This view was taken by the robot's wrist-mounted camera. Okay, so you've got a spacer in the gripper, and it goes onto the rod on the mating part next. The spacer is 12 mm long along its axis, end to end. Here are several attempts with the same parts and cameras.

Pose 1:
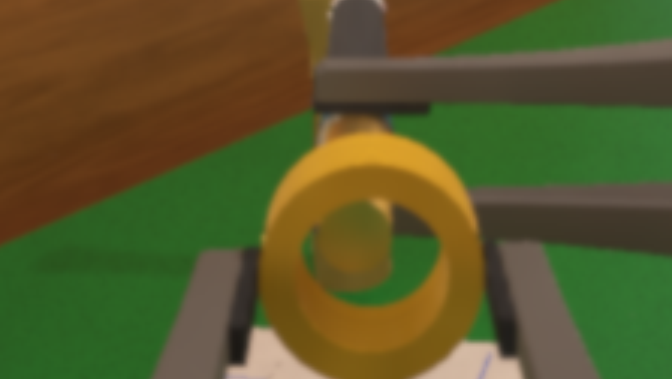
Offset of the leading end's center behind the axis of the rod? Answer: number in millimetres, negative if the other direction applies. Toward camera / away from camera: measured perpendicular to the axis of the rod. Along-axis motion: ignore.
0.0
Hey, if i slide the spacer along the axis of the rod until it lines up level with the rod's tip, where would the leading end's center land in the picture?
(371, 235)

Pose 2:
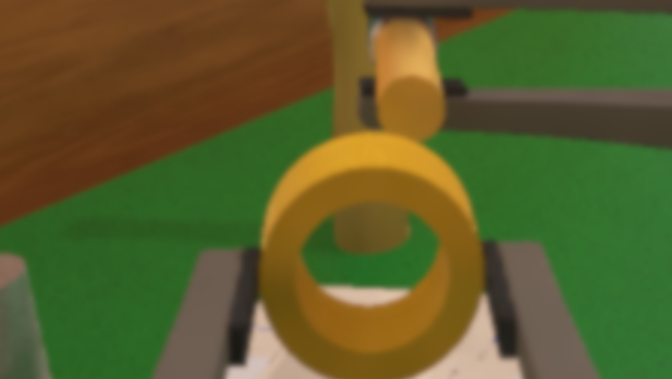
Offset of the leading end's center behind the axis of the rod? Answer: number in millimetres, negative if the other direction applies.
12.2
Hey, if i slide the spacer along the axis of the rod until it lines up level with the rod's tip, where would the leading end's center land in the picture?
(368, 187)

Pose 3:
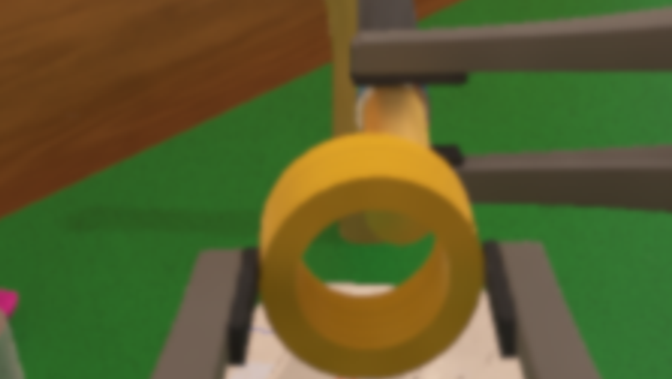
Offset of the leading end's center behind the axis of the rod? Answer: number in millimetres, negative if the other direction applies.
1.9
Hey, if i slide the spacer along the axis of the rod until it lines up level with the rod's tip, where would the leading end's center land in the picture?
(366, 223)

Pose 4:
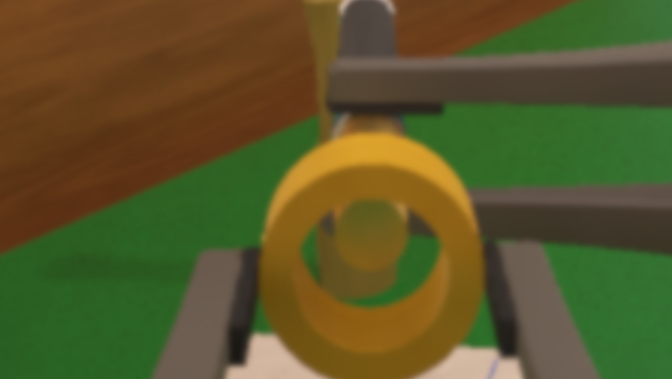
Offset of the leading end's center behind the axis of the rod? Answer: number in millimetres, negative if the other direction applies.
0.0
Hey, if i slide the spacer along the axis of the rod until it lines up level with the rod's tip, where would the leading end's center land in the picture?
(370, 233)

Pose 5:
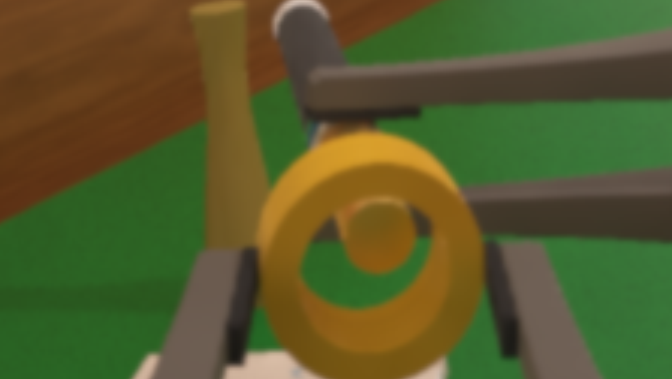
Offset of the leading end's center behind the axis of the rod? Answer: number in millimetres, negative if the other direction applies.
-3.0
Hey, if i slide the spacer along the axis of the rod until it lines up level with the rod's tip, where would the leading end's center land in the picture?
(358, 225)

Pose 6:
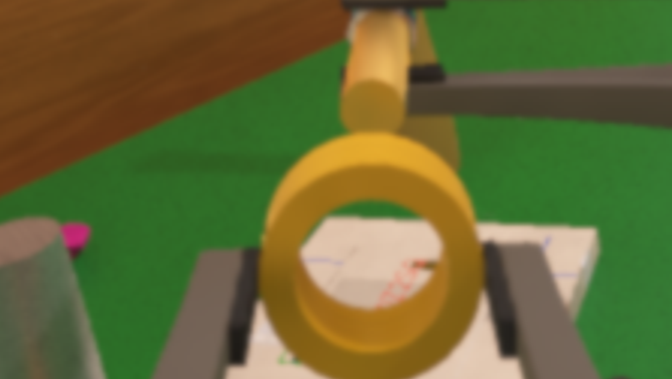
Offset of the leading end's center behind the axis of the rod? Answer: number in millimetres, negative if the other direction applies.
8.2
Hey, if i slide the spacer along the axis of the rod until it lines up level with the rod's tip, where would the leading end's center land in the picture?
(379, 157)
